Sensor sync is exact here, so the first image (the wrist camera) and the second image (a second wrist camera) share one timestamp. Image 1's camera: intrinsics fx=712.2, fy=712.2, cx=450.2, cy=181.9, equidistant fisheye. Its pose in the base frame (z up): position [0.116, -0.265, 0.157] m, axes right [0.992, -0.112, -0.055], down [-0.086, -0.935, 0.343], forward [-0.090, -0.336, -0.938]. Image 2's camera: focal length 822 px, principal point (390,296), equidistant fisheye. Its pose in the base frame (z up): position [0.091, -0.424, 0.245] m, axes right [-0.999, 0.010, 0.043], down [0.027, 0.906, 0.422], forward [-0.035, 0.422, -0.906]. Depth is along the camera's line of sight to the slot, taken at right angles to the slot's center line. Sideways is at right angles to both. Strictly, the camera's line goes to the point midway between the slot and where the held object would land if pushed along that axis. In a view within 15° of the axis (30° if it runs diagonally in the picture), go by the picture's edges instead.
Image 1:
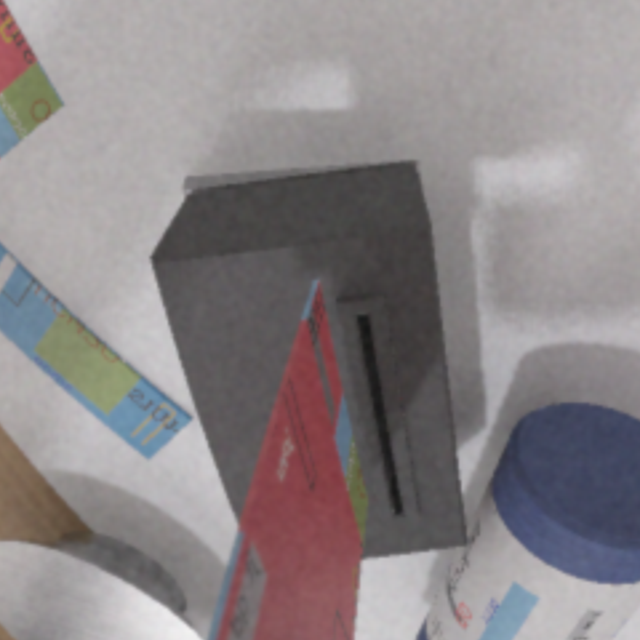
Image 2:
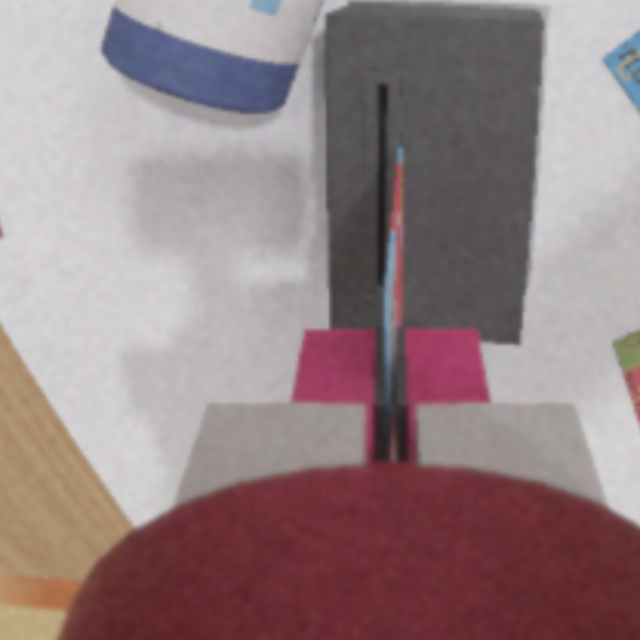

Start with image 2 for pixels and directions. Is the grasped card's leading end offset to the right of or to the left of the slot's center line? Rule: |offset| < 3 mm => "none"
Right

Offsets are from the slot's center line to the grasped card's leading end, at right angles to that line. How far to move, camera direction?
10 mm toward the camera.

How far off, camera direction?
10 mm too far from the camera.
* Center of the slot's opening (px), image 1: (382,427)
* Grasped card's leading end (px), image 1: (342,401)
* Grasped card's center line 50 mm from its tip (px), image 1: (308,610)
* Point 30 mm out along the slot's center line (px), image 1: (391,529)
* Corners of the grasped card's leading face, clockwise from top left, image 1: (315,285), (320,285), (367,494), (362,494)
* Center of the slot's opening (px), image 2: (381,190)
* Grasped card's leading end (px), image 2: (400,249)
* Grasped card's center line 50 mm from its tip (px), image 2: (394,340)
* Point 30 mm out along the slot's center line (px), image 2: (361,229)
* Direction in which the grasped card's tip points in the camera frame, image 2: [0.03, -0.42, 0.91]
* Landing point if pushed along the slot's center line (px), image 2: (404,239)
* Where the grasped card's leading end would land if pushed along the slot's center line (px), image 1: (342,380)
